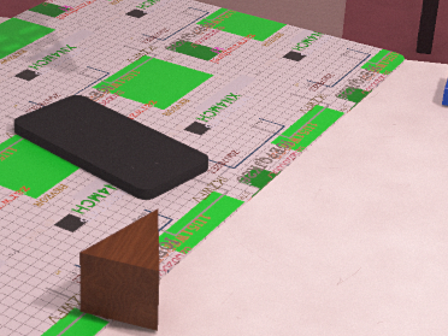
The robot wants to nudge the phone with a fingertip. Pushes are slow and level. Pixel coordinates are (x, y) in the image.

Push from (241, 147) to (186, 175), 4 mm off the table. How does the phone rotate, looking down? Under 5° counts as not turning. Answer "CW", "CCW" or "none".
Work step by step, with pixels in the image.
In the image, it goes mostly left.
The center of mass is at (109, 143).
The push's line passes below the center of mass.
Pushing left, below the center of mass, turns it clockwise.
Answer: CW
